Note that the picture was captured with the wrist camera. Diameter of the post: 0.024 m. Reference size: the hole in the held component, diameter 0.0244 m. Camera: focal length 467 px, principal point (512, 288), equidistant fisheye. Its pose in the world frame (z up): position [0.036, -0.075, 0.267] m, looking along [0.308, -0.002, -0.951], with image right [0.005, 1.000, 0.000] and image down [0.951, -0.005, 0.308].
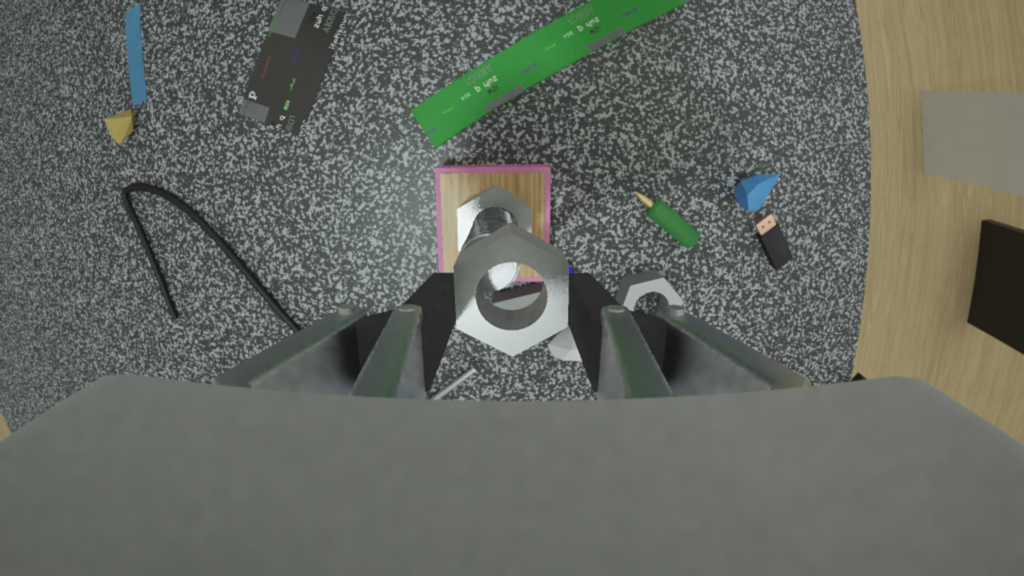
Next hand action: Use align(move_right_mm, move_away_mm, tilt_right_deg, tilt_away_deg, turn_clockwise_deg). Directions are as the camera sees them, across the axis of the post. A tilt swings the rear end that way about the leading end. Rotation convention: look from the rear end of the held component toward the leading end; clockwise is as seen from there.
align(-9.3, -4.8, 0, 0, 0)
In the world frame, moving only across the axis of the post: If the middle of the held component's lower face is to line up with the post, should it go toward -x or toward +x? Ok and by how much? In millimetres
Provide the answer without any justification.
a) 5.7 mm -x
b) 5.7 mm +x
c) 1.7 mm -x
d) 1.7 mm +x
a
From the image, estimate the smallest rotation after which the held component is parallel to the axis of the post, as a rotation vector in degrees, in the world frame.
[0, 0, 0]
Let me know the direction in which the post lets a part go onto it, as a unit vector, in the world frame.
[0.00, 0.00, -1.00]
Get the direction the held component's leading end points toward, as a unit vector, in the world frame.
[0.00, 0.00, -1.00]
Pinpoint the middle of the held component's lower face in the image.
(511, 279)
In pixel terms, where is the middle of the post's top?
(488, 264)
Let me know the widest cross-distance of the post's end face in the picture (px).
57
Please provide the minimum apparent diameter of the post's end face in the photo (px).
55
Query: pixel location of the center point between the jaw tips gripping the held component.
(511, 296)
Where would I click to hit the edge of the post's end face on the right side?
(516, 266)
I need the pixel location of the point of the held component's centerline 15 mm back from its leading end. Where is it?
(511, 292)
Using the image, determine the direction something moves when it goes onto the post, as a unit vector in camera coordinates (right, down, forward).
[0.00, -0.31, 0.95]
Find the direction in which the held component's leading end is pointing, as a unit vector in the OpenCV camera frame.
[0.00, -0.31, 0.95]
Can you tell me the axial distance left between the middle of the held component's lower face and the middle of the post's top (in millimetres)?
1.8
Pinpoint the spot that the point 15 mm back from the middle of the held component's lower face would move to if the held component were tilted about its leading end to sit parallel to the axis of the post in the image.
(511, 292)
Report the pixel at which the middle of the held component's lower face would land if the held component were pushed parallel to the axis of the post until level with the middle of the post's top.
(511, 278)
